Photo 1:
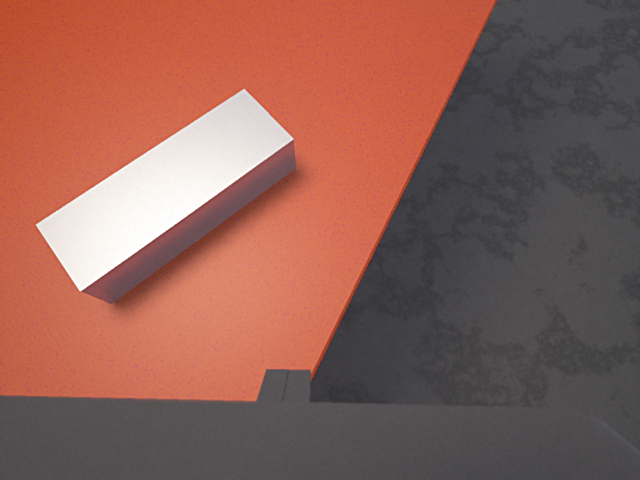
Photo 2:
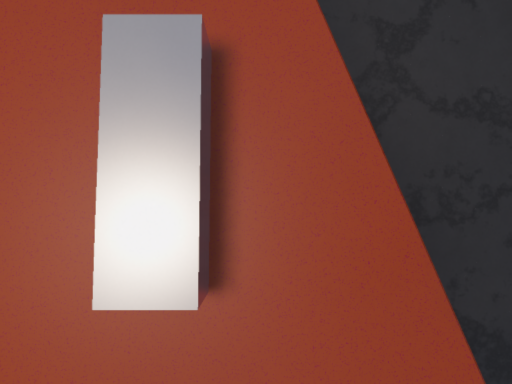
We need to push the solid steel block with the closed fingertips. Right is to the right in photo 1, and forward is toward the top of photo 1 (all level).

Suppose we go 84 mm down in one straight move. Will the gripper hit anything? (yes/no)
no
